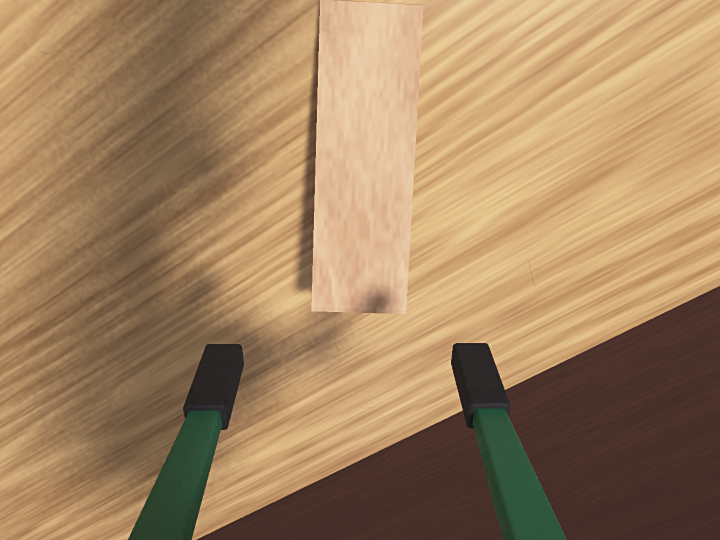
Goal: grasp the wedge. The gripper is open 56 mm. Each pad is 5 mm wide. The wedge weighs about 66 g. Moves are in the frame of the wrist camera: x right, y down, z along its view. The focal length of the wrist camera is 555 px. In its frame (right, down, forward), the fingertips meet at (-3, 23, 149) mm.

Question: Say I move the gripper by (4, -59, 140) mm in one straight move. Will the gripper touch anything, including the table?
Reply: Yes
